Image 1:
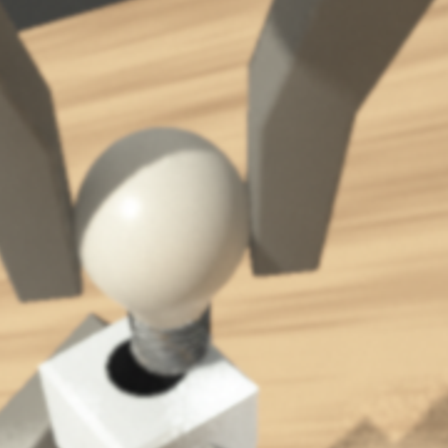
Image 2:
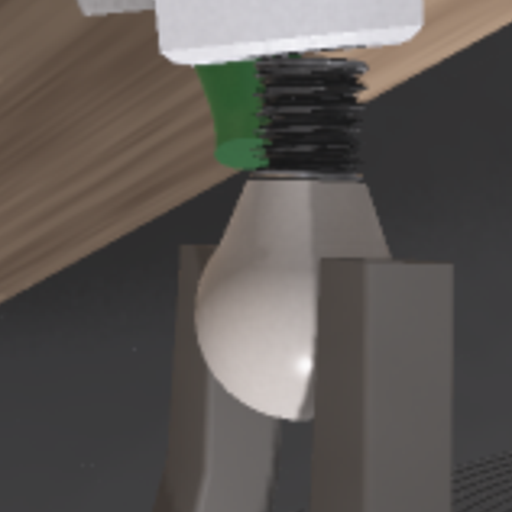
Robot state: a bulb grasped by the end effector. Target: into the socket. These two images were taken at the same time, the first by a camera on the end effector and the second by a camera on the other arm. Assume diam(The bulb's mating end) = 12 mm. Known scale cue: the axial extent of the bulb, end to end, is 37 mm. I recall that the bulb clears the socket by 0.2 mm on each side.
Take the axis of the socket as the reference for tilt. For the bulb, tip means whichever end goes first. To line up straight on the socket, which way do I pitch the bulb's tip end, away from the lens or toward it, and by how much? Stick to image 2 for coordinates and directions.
Toward the lens, 5°

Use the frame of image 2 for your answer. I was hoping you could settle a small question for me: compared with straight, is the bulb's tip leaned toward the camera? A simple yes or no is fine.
No

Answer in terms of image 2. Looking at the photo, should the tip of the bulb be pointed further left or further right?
It should be pointed further left.

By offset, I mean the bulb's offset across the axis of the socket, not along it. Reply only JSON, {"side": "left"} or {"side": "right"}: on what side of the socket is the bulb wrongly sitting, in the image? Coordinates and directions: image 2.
{"side": "right"}

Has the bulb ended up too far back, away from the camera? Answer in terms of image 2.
Yes

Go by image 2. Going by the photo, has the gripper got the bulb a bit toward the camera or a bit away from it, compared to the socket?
A bit away from the camera, 4.9 mm.
